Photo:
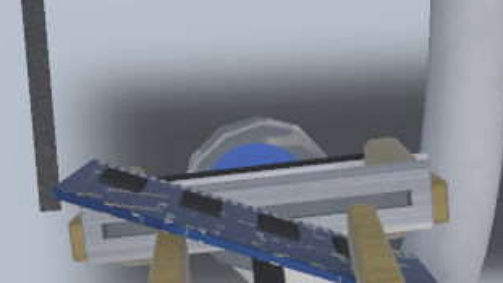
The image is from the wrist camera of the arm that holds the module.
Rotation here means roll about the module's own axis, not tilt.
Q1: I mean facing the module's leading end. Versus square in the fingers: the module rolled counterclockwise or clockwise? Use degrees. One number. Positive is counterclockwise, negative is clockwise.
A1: +23

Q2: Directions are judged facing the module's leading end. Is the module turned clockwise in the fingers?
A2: no
